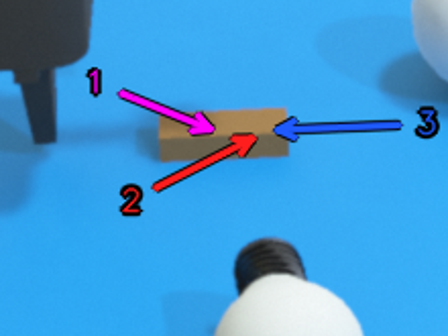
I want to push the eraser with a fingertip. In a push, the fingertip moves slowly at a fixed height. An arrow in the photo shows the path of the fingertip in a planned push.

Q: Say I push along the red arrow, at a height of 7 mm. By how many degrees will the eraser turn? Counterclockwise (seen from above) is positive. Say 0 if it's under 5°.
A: 16

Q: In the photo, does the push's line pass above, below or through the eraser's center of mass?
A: Below it

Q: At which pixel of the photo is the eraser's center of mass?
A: [223, 134]

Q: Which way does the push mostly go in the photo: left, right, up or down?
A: right
